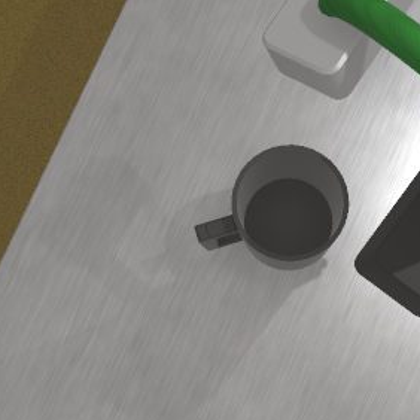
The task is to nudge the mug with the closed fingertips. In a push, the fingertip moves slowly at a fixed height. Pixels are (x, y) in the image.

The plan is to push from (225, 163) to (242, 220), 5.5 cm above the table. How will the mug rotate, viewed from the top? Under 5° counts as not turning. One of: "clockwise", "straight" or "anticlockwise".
anticlockwise
